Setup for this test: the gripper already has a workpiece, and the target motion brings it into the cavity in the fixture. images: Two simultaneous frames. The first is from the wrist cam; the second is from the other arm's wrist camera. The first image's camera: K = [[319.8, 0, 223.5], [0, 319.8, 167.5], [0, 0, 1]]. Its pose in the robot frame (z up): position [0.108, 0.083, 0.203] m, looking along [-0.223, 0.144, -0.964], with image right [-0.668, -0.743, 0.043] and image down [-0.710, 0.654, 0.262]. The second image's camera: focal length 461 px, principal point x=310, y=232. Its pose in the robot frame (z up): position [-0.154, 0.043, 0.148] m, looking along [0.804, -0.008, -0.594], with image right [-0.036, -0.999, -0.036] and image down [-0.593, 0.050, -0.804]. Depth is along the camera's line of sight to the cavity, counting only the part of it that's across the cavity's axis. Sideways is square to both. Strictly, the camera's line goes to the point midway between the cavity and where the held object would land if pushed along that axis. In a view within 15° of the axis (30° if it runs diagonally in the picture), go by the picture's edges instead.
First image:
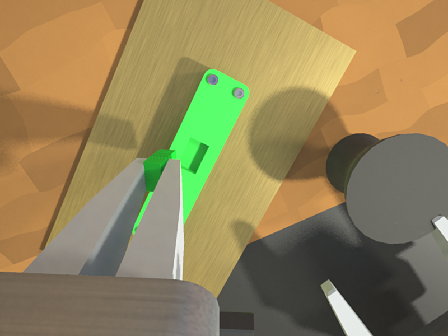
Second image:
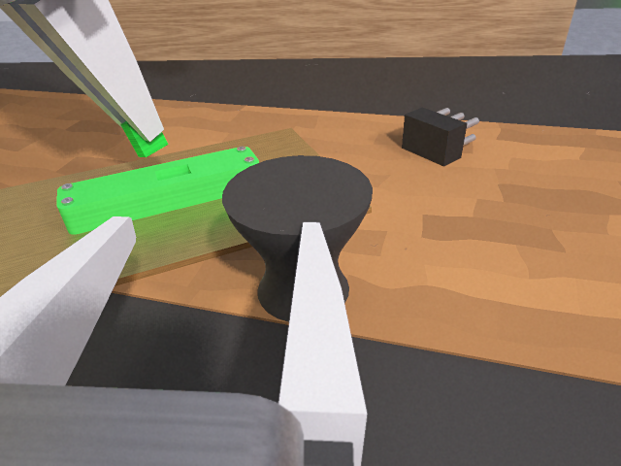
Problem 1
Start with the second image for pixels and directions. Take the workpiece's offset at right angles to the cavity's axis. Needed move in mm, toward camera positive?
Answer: 10 mm

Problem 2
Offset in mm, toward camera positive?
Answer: -10 mm

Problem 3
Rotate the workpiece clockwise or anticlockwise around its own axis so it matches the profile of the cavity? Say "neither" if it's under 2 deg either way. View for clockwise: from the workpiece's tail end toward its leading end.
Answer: clockwise

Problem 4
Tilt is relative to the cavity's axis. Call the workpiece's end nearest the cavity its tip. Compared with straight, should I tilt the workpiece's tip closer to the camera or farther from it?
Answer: Farther from the camera.

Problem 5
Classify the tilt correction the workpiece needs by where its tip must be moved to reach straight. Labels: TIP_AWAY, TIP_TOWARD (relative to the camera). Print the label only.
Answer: TIP_AWAY

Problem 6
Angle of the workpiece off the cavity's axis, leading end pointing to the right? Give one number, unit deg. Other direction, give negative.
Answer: 14

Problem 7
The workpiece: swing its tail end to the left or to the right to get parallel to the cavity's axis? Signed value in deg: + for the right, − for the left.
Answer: 14

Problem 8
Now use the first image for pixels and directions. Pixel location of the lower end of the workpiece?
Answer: x=168, y=163

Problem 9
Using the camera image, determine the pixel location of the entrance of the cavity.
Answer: x=193, y=156

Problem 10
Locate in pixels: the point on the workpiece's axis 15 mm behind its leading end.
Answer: x=157, y=173

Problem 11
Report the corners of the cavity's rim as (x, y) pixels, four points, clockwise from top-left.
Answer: x=190, y=137, x=209, y=146, x=195, y=174, x=176, y=165

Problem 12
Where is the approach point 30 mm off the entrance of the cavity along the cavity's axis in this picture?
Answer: x=189, y=169

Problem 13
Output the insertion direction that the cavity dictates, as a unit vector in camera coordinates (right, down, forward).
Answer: [-0.04, -0.26, 0.96]

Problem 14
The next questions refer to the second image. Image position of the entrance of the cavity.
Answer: x=173, y=172

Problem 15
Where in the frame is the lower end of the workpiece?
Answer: x=153, y=150

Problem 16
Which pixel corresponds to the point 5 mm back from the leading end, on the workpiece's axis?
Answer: x=149, y=143

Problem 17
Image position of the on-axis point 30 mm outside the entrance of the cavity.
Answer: x=161, y=123

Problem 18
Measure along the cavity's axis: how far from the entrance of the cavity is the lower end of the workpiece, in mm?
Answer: 10 mm

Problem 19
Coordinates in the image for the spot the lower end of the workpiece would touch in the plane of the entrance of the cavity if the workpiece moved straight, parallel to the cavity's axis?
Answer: x=157, y=166

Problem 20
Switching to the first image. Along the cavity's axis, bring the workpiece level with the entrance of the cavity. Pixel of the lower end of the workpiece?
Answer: x=171, y=158
